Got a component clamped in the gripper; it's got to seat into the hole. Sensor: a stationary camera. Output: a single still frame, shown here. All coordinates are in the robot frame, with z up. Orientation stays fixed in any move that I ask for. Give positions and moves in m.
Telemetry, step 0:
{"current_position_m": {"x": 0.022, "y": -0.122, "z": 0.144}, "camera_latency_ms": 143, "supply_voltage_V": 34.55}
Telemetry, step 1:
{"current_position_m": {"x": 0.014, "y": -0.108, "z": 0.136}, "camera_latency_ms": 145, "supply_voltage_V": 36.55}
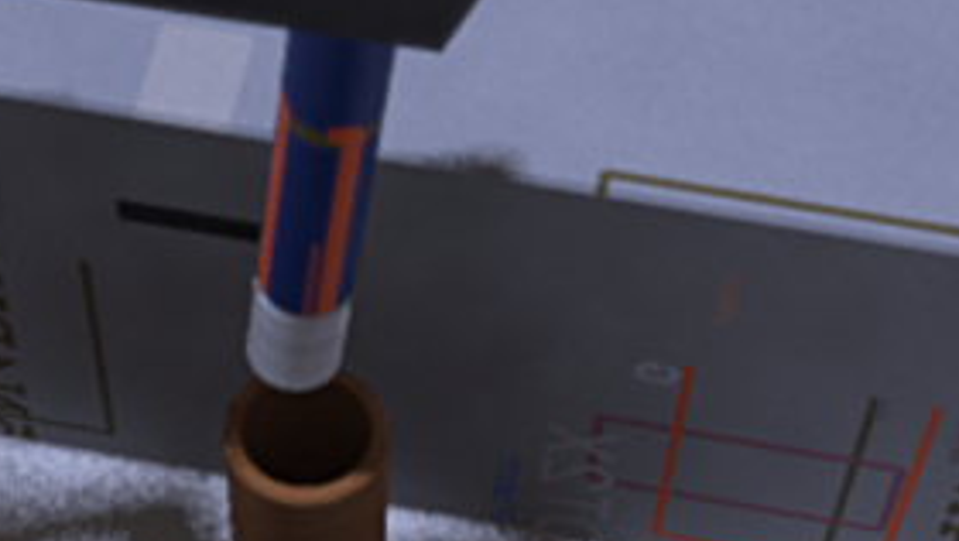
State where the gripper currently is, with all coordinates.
{"x": 0.014, "y": -0.108, "z": 0.136}

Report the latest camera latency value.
145 ms

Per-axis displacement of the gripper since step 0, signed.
{"x": -0.008, "y": 0.014, "z": -0.008}
